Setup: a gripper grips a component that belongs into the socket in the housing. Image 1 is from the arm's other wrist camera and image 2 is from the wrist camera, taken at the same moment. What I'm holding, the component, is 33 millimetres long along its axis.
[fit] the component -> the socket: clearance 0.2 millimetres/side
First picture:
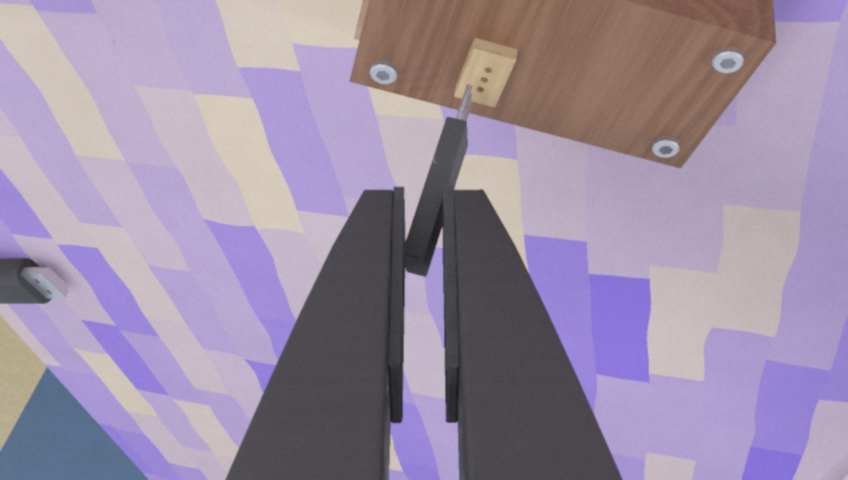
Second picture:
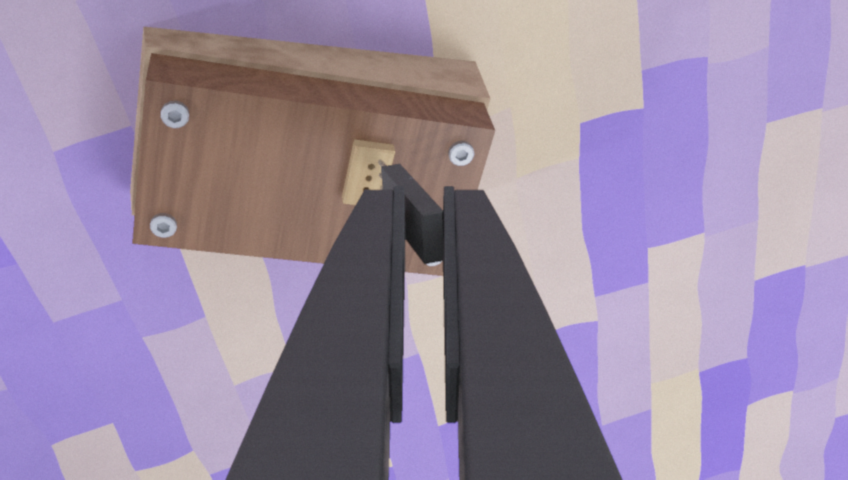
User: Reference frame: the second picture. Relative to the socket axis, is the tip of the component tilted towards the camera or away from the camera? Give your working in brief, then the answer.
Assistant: Tip at (381, 174)
30 mm back along its center line: (428, 232)
If it were straight, that would be at (401, 270)
The difference has a component of 28.6 px towards the camera
At about 5.07 px/mm, that's 28.6 / 5.07 = 5.6 mm
Its back end leans asin(5.6 / 30) = 11° that way, so its tip points away from the camera
So: Away
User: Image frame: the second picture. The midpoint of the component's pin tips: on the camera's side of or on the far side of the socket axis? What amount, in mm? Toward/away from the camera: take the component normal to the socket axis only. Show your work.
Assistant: The second picture: tip at (381, 174), socket at (368, 178)
The first picture: tip at (469, 93), socket at (484, 80)
Let g be the gap along the axis, d the offset away from the second picture's camera, and s the offset to the right in the second picture
s ≈ 2.4 mm
In the second picture it looks -0.3 mm out along the axis: 0.52 g + 0.85 d - 0.01 s = -0.3
In the first picture it looks 2.5 mm out along the axis: 0.73 g - 0.67 d + 0.13 s = 2.5
Solving: g = 1.7 mm, d = -1.4 mm
So: Camera's side, 1.4 mm
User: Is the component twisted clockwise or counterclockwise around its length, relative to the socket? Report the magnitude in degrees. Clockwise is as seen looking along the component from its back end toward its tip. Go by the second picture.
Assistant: Counterclockwise, 14 deg
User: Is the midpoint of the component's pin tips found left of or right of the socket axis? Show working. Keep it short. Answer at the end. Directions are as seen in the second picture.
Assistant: Tip at (381, 174), socket at (368, 178)
Gap along the axis ≈ 1.7 mm
Pushed straight in, it lands at (380, 170)
Its miss has a component of 12.9 px right
Scale that way ≈ 5.35 px/mm
Offset = 12.9 / 5.35 = 2.4 mm
So: Right
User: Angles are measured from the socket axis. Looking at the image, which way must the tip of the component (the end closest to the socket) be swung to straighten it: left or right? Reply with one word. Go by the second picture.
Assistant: right
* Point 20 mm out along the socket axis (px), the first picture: (470, 172)
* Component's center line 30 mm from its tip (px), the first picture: (419, 250)
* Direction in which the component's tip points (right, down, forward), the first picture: [0.29, -0.89, 0.34]
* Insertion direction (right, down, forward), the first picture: [0.14, -0.82, 0.55]
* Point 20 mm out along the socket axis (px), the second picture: (380, 239)
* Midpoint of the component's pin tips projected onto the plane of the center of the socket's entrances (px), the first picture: (470, 86)
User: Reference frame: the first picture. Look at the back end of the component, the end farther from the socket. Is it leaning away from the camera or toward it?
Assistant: Away
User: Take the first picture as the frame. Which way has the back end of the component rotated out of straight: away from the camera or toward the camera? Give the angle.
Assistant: Away from the camera, 13°
